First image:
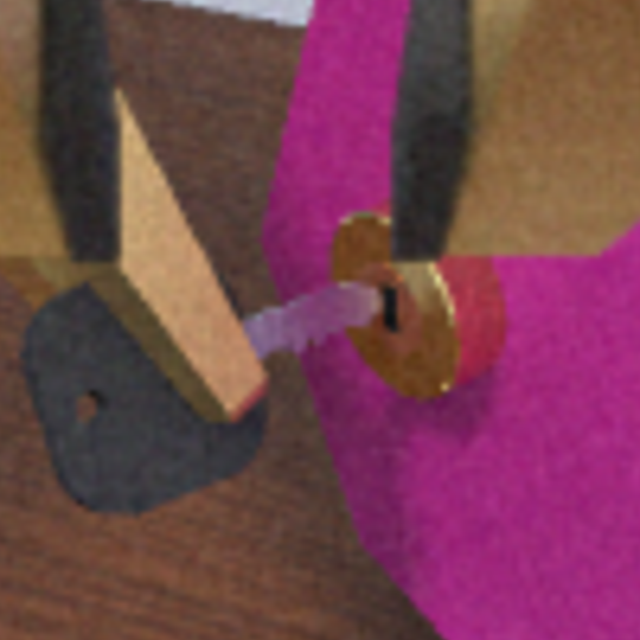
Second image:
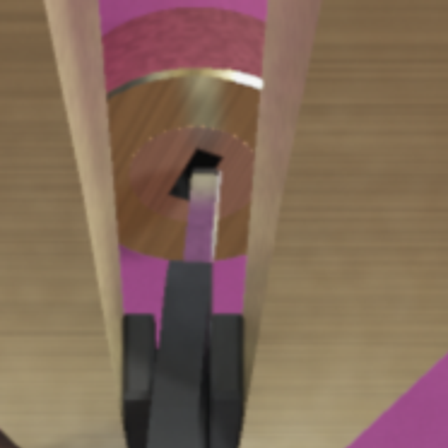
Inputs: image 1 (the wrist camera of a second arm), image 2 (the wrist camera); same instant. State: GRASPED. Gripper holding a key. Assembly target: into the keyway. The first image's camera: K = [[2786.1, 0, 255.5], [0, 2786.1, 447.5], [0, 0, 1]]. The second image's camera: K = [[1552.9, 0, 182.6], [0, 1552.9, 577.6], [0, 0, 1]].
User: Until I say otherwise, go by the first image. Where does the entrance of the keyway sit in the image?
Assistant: (390, 308)

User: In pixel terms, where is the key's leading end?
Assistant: (375, 297)

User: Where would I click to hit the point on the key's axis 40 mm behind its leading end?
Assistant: (85, 408)

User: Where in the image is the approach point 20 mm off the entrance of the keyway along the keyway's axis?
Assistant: (259, 370)

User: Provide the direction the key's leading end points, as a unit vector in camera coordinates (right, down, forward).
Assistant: [0.84, -0.34, 0.42]

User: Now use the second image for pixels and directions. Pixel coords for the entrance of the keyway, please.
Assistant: (195, 175)

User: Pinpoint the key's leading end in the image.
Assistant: (207, 176)

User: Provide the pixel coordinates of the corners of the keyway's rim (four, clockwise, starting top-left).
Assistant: (196, 147), (224, 156), (194, 202), (167, 194)

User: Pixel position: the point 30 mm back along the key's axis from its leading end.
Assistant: (181, 445)

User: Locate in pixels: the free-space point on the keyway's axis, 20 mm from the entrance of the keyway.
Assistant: (195, 352)

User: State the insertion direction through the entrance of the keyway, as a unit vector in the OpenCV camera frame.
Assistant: [0.00, -0.87, 0.49]

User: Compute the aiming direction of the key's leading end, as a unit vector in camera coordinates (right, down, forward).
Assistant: [0.08, -0.84, 0.53]

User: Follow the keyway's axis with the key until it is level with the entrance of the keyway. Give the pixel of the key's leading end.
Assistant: (207, 158)

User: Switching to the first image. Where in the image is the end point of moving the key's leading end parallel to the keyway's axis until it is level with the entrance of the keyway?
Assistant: (389, 291)

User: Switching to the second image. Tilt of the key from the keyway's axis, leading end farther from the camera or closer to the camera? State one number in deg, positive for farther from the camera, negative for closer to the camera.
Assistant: 3.0

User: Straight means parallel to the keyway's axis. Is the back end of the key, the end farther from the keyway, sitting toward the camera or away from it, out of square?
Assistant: Toward the camera

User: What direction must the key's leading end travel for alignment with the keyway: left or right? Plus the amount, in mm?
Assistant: Left, 1 mm

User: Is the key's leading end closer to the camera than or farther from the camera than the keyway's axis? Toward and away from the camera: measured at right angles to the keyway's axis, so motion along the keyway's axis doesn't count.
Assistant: Closer

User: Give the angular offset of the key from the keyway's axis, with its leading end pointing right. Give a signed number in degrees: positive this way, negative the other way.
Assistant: 4.1

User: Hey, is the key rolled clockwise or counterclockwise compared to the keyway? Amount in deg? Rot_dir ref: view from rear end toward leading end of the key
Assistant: Counterclockwise, 23.8°

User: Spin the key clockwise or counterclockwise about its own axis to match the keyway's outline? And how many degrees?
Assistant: Clockwise, 23.8°

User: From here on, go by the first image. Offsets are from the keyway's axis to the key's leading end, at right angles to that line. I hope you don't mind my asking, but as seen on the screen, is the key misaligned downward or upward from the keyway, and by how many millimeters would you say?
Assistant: Upward, 2 mm

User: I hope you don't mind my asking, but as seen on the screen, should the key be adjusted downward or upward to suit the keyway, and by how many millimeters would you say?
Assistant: Downward, 2 mm
